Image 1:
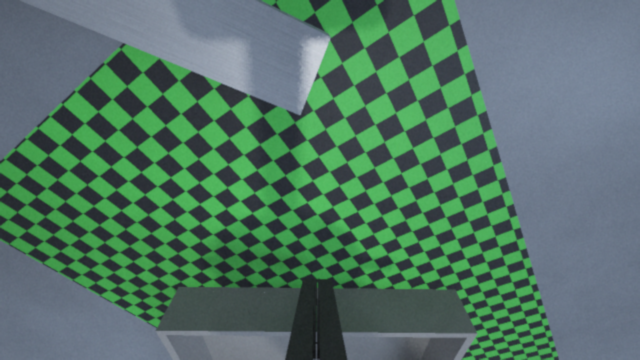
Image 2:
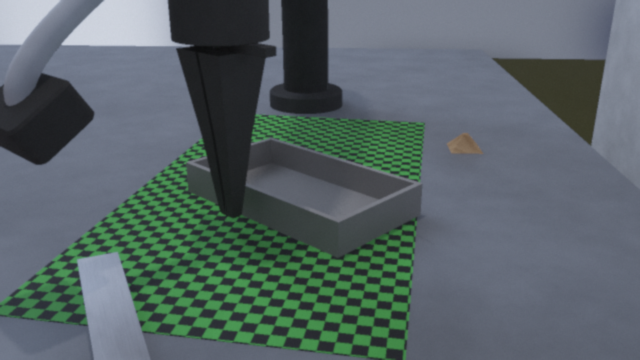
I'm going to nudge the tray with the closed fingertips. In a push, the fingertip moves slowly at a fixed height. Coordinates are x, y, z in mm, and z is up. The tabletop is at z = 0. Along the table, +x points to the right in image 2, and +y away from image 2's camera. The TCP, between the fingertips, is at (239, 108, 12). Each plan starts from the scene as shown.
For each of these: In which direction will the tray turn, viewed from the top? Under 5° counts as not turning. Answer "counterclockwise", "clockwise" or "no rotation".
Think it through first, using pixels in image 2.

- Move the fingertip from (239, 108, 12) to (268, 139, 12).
Center of mass: (299, 193)
Path: (231, 214) to (276, 197)
The line of the push goes through the center of mass.
That leaves almost no lever to turn it.
Answer: no rotation

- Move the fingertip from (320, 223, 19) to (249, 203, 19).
Center of mass: (299, 193)
Path: (342, 152) to (258, 159)
Looking along the push, its line passes 55 mm right of the center of mass.
Pushing on the right turns it counterclockwise.
Answer: counterclockwise

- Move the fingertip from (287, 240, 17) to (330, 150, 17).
Center of mass: (299, 193)
Path: (304, 147) to (359, 184)
Looking along the push, its line passes 38 mm left of the center of mass.
Pushing on the left turns it clockwise.
Answer: clockwise

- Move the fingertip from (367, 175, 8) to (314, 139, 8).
Center of mass: (299, 193)
Path: (404, 184) to (339, 201)
Looking along the push, its line passes 31 mm left of the center of mass.
Pushing on the left turns it clockwise.
Answer: clockwise

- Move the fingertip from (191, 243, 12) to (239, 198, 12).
Center of mass: (299, 193)
Path: (198, 151) to (245, 169)
Looking along the push, its line passes 1 mm right of the center of mass.
That leaves almost no lever to turn it.
Answer: no rotation

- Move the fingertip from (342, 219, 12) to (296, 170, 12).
Center of mass: (299, 193)
Path: (368, 161) to (313, 181)
Looking along the push, its line passes 2 mm right of the center of mass.
That leaves almost no lever to turn it.
Answer: no rotation

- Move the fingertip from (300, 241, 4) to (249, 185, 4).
Center of mass: (299, 193)
Path: (320, 160) to (256, 183)
Looking along the push, its line passes 46 mm right of the center of mass.
Pushing on the right turns it counterclockwise.
Answer: counterclockwise

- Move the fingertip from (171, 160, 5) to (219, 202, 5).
Center of mass: (299, 193)
Path: (152, 194) to (223, 175)
Looking along the push, its line passes 78 mm left of the center of mass.
Pushing on the left turns it clockwise.
Answer: clockwise
